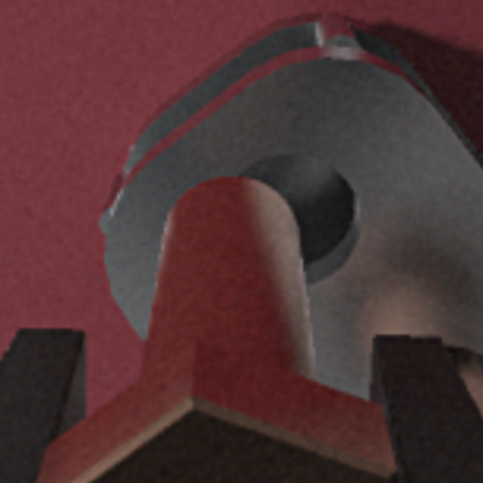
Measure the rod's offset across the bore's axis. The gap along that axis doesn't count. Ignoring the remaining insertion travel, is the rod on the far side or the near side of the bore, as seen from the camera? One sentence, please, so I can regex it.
It is on the near side.
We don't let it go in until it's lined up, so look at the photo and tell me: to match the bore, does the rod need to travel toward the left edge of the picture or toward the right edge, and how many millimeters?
Toward the right edge, 7 mm
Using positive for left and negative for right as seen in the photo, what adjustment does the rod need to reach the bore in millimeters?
-7 mm
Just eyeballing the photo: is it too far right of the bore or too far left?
It's too far left.
